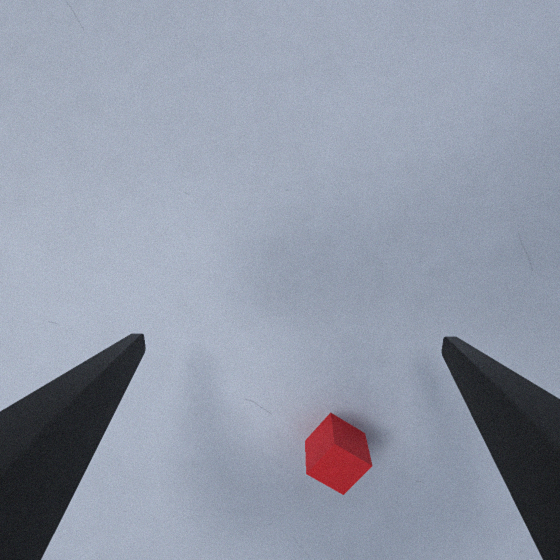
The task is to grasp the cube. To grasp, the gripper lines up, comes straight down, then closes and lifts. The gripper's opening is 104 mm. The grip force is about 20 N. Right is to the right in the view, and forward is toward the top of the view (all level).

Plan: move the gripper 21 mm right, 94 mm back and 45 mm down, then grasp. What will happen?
It's held firmly, and lifts cleanly.

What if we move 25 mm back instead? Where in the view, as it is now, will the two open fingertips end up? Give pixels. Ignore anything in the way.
(152, 401) and (433, 405)

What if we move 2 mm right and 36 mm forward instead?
(139, 243) and (465, 244)
